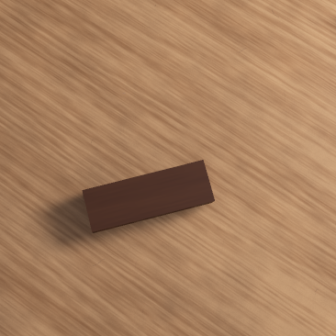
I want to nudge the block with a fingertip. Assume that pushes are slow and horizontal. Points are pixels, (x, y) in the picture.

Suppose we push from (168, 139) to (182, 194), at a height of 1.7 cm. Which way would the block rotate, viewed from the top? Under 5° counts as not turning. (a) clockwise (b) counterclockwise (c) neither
a
